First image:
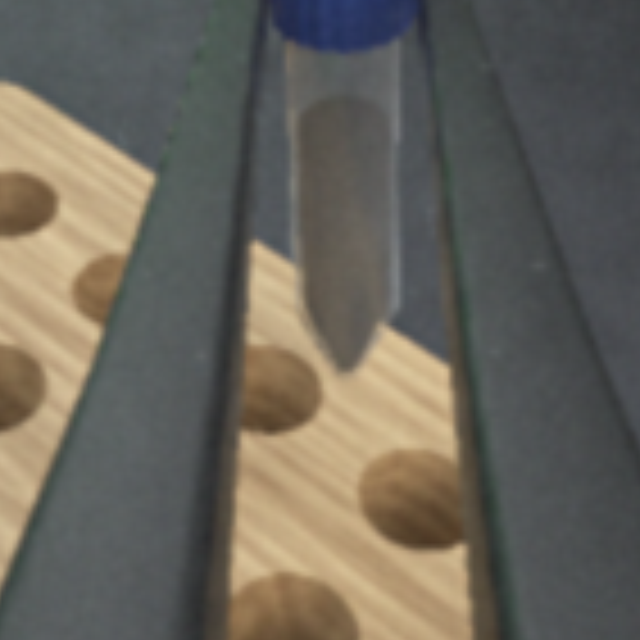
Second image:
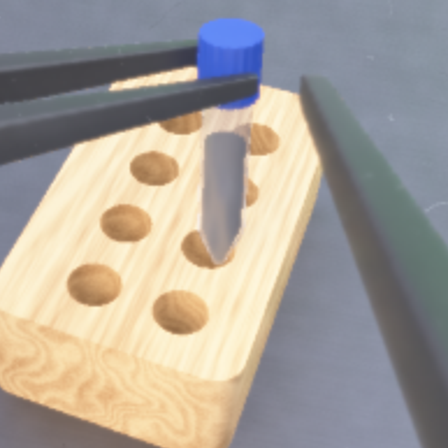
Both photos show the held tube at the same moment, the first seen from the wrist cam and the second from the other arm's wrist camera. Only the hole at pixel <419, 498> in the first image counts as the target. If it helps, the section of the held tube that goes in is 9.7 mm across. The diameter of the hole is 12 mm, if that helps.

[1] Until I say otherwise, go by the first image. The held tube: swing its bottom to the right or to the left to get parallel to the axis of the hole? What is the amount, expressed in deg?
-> Left, 9°
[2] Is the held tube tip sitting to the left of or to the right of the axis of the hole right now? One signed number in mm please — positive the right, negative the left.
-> -10
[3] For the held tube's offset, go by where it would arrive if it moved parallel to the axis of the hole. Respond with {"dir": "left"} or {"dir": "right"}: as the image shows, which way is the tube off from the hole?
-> {"dir": "left"}
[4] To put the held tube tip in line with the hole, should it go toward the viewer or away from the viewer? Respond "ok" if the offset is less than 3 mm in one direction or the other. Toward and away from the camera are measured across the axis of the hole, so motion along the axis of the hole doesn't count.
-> Toward
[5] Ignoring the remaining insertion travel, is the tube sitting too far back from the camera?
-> Yes.
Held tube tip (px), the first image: [347, 371]
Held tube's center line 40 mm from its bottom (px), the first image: [342, 31]
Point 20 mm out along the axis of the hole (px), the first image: [459, 346]
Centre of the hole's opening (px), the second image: [180, 312]
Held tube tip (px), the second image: [218, 261]
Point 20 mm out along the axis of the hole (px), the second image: [188, 247]
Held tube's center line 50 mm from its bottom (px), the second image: [230, 55]
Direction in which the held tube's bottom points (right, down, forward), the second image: [0.02, 0.84, 0.55]
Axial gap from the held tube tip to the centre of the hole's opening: 4 mm
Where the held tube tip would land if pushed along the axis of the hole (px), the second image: [216, 274]
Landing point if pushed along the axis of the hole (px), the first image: [340, 402]
